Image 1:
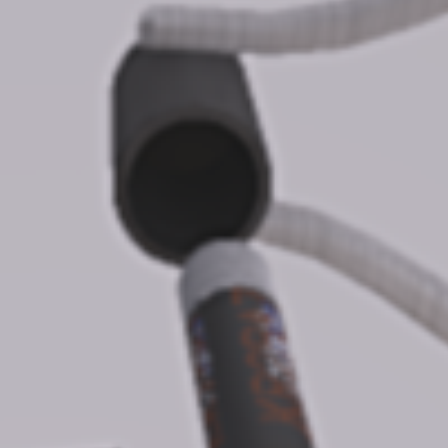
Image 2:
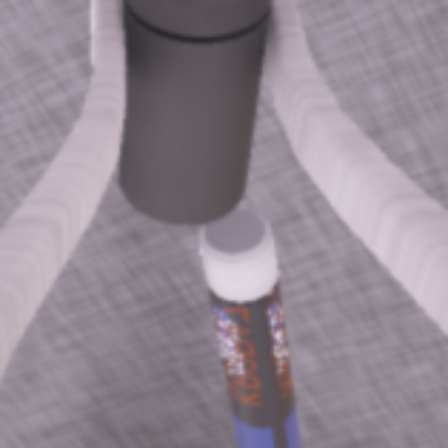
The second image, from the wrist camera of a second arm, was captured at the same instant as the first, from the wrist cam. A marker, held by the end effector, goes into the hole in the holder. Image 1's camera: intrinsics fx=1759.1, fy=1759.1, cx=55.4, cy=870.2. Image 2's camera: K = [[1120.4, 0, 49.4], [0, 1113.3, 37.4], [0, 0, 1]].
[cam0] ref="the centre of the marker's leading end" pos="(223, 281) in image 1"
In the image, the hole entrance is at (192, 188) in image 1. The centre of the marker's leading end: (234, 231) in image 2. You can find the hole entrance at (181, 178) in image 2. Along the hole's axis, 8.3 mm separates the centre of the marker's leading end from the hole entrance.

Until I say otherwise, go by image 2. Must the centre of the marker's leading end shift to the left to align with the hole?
Yes
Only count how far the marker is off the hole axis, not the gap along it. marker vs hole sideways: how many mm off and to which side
9.2 mm, right
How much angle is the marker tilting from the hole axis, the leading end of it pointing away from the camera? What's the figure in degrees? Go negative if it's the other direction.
+2
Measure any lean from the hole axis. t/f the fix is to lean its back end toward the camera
false
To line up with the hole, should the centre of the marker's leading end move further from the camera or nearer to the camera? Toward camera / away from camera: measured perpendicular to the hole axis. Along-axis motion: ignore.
Further
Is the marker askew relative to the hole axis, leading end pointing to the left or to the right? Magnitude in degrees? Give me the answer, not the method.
11° left
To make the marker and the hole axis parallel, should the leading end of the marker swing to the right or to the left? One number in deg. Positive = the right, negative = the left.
+11
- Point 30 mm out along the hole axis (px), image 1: (205, 268)
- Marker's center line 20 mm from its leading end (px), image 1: (242, 370)
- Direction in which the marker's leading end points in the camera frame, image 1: [-0.05, -0.74, 0.67]
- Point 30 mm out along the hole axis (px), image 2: (172, 291)
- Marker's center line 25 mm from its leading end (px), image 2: (251, 329)
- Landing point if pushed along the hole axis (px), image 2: (239, 197)
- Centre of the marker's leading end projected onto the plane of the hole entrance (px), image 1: (219, 259)
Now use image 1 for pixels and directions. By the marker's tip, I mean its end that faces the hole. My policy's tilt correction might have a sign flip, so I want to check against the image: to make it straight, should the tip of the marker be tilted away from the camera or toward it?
The tip should be tilted away from the camera.
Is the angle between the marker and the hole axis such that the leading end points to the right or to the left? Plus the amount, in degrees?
1° left
